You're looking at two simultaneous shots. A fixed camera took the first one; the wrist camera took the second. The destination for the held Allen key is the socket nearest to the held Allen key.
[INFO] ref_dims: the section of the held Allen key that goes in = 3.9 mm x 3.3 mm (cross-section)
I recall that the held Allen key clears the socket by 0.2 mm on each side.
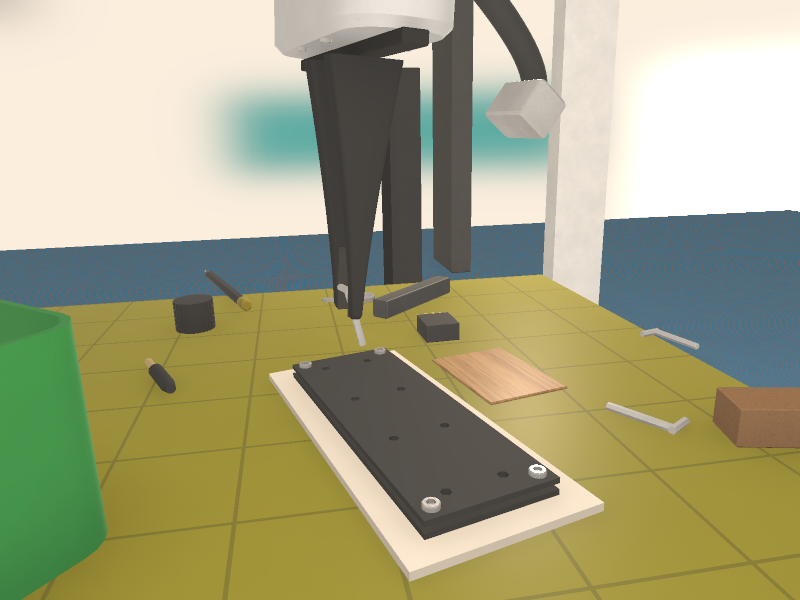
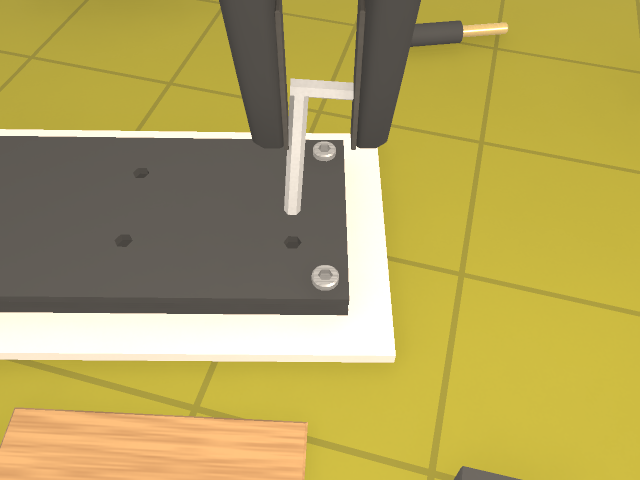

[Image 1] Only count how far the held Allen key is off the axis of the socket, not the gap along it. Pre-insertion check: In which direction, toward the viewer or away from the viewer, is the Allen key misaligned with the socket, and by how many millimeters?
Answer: Toward the viewer, 0.8 mm
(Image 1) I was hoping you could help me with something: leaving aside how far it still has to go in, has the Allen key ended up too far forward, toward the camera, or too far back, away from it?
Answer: forward
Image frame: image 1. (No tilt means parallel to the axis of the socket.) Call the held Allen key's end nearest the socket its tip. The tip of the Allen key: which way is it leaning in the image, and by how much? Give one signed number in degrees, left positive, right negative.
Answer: -12°
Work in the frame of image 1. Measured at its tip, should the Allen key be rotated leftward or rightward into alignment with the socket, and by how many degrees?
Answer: Leftward, 12°
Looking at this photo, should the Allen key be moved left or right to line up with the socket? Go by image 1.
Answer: It should be moved right.
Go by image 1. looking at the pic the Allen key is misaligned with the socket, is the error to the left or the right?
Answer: to the left
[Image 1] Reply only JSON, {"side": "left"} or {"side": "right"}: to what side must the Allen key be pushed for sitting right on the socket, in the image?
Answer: {"side": "right"}
